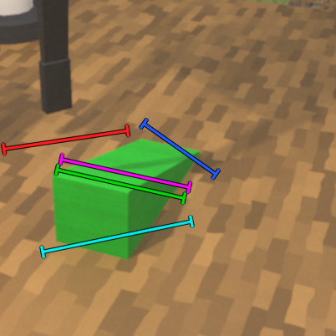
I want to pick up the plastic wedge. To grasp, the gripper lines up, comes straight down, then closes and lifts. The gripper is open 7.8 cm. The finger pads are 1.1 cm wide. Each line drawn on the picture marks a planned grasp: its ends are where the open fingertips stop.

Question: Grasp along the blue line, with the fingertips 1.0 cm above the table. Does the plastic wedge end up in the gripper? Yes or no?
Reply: No
